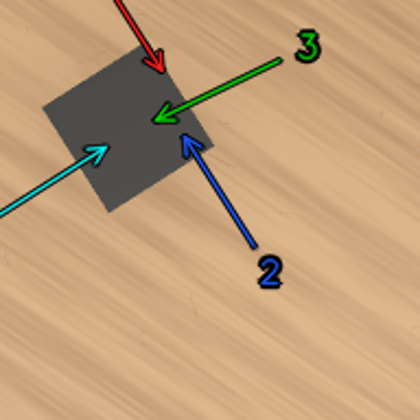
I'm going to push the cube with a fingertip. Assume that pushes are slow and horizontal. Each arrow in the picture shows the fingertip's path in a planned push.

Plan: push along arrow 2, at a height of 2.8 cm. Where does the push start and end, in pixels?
From (254, 246) to (184, 136)

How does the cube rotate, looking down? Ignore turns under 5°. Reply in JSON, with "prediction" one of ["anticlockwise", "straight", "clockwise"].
{"prediction": "anticlockwise"}
